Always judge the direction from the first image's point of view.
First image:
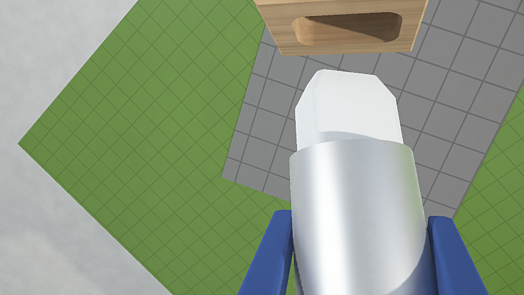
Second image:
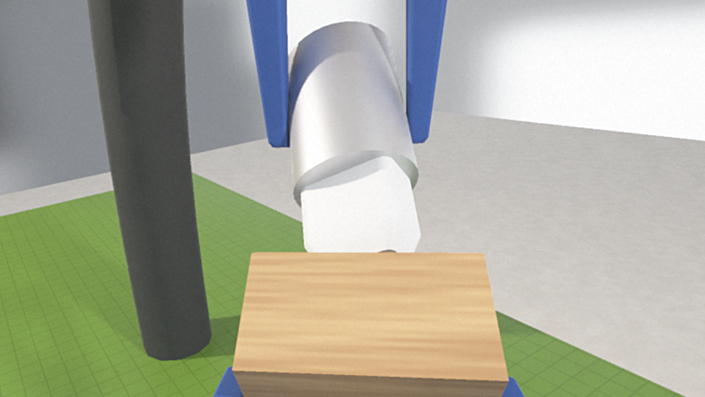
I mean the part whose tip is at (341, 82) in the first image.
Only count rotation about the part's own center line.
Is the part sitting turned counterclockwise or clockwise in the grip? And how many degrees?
Clockwise, 26.2°
